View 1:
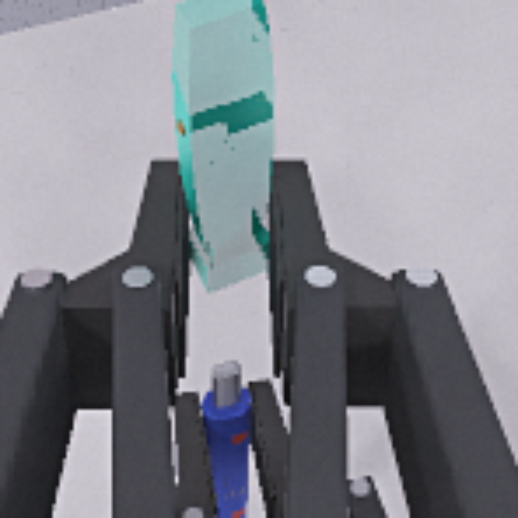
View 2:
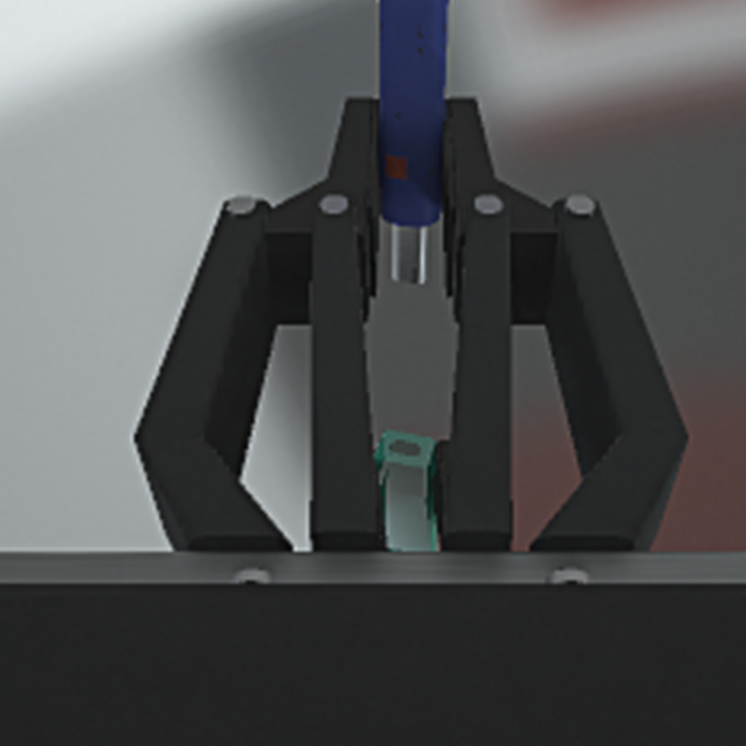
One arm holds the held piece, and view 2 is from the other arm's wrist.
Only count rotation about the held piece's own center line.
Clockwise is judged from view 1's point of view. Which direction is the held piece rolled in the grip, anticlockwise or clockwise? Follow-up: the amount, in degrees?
anticlockwise, 24.4 degrees
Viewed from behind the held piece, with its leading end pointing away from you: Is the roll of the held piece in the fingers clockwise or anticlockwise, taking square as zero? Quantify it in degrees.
anticlockwise, 24.4 degrees
